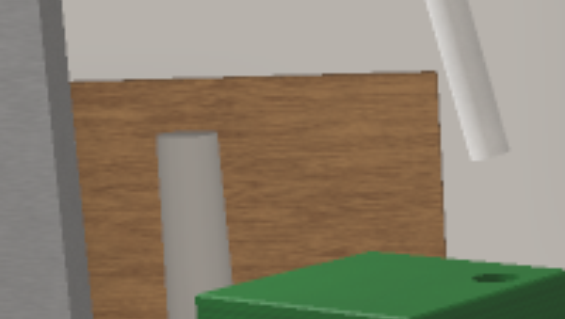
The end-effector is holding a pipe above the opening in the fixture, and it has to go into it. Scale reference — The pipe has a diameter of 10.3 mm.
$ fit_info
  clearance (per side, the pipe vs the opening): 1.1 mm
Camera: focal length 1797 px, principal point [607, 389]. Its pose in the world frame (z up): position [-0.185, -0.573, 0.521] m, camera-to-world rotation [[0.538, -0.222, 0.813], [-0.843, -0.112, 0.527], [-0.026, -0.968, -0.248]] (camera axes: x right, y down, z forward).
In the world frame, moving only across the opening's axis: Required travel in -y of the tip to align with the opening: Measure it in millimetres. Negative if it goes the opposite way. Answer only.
+1
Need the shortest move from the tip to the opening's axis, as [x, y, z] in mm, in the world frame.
[-0.8, -0.6, 0.0]
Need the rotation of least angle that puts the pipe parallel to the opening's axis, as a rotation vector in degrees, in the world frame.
[12, 7, 0]
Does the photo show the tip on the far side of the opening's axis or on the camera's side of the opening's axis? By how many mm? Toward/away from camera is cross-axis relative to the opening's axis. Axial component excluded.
Hard to tell from this view: probably between 8 mm to the camera's side and 9 mm to the far side. A closer look or another angle would help.
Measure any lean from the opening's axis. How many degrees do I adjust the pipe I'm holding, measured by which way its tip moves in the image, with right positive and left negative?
-13°
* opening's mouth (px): [495, 277]
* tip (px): [490, 155]
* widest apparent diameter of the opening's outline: 48 px
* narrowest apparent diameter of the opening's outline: 9 px
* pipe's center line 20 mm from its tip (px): [469, 79]
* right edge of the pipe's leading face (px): [510, 150]
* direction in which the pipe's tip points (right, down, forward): [0.26, 0.94, 0.23]
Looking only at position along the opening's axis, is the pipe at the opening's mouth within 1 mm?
no
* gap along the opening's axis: 32 mm
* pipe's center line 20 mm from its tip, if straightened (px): [487, 76]
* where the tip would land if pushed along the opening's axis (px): [495, 277]
